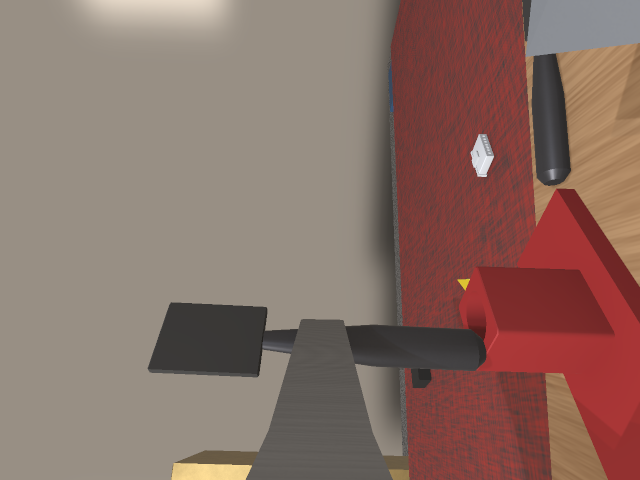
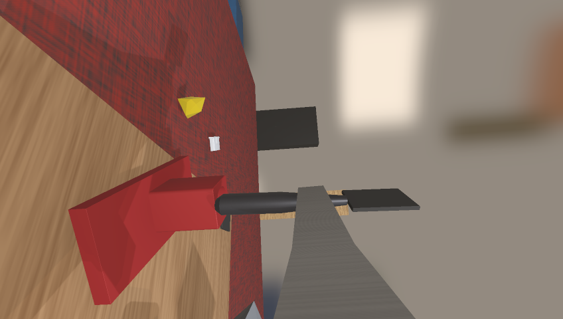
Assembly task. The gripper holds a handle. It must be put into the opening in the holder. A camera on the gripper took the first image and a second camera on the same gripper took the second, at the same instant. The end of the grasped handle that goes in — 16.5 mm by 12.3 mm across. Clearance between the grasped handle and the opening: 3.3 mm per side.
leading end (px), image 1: (481, 350)
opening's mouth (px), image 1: (475, 317)
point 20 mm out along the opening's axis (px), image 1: (427, 316)
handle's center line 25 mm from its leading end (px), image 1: (418, 347)
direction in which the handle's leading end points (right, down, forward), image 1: [1.00, 0.05, 0.03]
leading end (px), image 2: (216, 204)
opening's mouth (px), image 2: (222, 200)
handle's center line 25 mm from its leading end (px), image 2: (254, 203)
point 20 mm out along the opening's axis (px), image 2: (249, 198)
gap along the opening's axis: 0.2 mm
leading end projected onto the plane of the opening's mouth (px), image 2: (216, 204)
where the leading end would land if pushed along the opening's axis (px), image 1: (482, 350)

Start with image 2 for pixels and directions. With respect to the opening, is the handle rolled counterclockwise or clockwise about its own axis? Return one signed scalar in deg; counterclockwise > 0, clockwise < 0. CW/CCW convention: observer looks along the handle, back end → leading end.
0.7

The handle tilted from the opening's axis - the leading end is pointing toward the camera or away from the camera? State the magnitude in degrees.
0.6 deg toward

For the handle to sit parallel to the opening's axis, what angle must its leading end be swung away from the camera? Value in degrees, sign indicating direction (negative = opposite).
0.6

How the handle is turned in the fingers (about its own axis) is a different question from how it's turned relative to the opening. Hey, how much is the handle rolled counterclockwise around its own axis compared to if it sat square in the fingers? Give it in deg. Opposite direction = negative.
-15.7

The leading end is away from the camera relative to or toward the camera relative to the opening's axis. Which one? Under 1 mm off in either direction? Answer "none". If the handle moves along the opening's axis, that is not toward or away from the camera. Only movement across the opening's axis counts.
toward

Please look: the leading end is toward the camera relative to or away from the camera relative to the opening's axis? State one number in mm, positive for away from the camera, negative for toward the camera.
-13.5

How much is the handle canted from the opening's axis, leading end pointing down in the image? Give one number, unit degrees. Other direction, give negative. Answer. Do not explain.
-1.4

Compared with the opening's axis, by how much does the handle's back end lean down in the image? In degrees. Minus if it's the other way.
1.4

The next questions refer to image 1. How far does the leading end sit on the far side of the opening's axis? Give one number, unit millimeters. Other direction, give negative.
-5.5
